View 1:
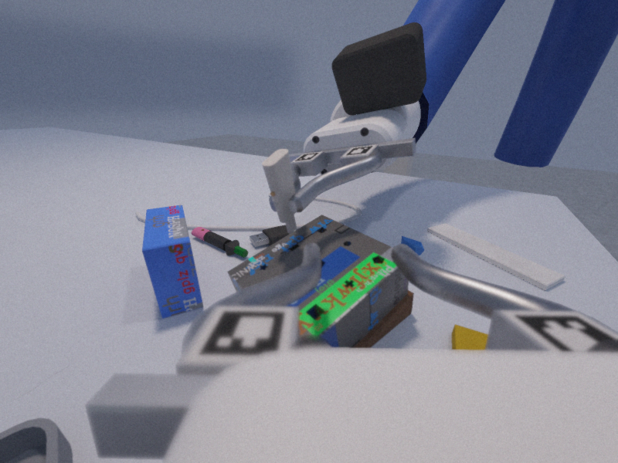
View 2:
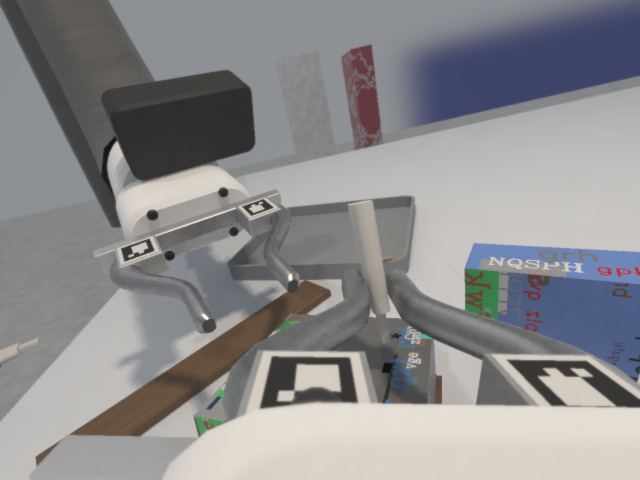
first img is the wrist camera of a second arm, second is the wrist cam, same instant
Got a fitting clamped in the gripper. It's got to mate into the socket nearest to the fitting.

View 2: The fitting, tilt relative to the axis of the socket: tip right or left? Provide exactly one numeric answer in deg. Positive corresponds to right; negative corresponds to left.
5
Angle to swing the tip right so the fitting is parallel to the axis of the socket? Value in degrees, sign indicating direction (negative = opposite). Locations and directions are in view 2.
-5
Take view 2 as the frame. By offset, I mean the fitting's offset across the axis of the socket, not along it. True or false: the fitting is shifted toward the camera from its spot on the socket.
True
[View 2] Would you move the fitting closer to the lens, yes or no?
No
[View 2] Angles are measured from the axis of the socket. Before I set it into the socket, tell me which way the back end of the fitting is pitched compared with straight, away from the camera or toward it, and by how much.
Away from the camera by 5°
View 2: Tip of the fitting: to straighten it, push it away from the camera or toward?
Away
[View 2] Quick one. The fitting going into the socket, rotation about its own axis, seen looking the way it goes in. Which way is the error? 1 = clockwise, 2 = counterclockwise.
2
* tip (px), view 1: (292, 230)
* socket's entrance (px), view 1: (294, 247)
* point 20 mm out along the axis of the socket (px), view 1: (287, 216)
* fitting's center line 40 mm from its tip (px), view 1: (276, 160)
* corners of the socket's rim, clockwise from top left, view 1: (289, 249), (297, 244), (300, 246), (292, 251)
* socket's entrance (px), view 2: (387, 367)
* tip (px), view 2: (385, 339)
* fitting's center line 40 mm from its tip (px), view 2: (360, 207)
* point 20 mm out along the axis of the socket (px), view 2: (381, 308)
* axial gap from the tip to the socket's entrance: 0.0104 m
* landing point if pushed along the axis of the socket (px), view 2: (388, 370)
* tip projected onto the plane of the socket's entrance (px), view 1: (296, 245)
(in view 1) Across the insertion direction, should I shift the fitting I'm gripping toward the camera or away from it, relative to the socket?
I should shift it toward the camera.
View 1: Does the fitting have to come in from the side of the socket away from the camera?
Yes
